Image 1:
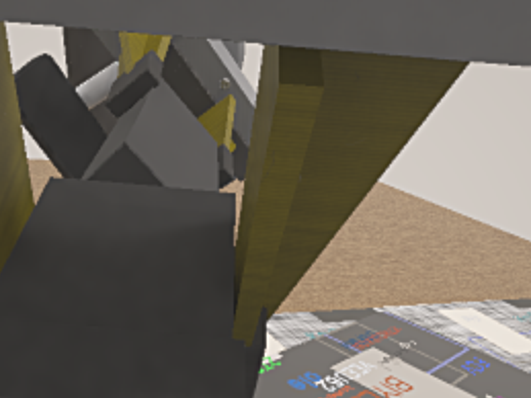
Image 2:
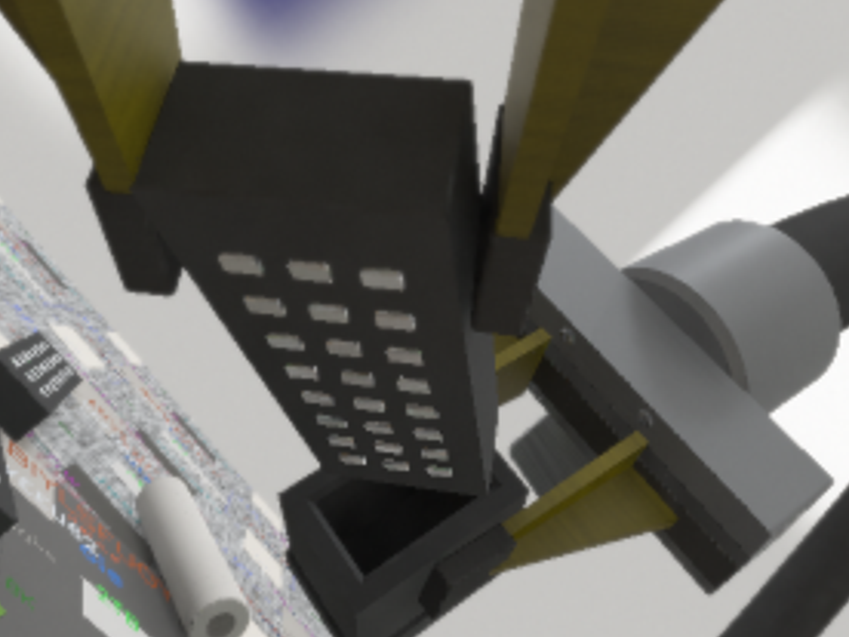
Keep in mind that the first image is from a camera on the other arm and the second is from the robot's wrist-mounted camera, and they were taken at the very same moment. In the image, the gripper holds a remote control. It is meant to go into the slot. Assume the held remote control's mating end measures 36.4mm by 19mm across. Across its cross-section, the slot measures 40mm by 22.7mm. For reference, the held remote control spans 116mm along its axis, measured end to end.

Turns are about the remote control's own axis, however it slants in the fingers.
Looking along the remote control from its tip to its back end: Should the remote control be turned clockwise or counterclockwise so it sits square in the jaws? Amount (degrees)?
Clockwise, 4 deg

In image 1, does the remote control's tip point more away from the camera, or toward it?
Toward
